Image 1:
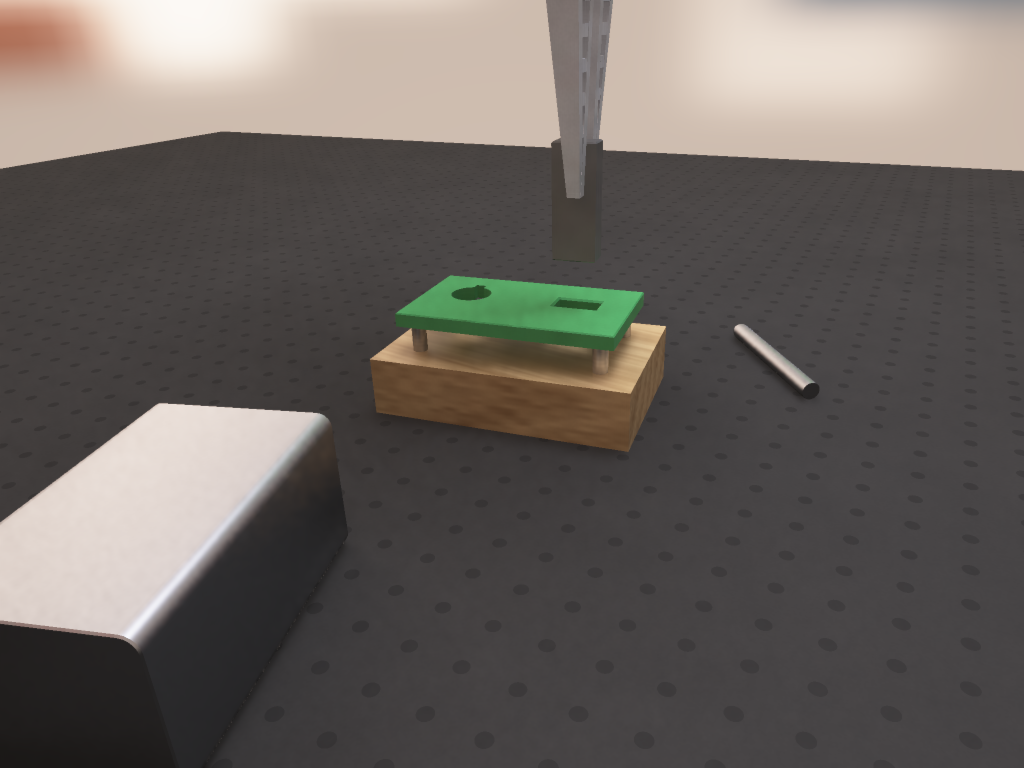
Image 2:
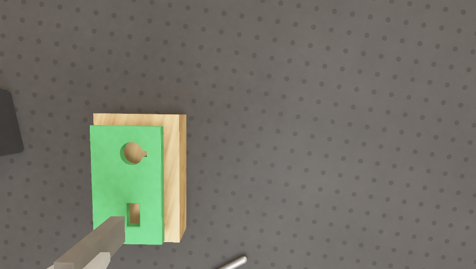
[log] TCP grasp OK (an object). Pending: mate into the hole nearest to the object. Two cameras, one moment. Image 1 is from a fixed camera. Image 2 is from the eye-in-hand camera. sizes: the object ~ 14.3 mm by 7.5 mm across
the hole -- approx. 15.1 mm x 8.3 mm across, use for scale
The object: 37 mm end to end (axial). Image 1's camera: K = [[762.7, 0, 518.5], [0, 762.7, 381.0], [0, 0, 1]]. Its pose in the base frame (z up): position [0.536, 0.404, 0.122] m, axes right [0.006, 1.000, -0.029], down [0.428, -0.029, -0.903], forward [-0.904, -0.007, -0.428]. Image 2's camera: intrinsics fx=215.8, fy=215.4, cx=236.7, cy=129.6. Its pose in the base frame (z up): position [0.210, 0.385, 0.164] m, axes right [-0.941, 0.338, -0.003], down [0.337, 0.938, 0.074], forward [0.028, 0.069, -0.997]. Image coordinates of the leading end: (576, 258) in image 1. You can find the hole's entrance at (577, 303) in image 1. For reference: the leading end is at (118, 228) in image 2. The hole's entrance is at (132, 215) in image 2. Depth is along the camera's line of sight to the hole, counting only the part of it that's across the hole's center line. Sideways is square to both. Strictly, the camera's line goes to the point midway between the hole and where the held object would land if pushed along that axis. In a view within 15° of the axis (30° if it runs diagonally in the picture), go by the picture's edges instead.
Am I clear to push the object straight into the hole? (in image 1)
Yes. It's lined up and straight, so push it straight in.
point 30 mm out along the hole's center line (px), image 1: (577, 214)
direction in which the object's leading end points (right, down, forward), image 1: [0.03, 0.90, 0.43]
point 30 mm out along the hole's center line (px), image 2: (102, 244)
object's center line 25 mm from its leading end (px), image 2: (86, 259)
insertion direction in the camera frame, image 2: [0.00, -0.07, 1.00]
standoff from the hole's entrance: 15.6 mm
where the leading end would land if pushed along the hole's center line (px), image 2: (132, 215)
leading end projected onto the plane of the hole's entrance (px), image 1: (576, 303)
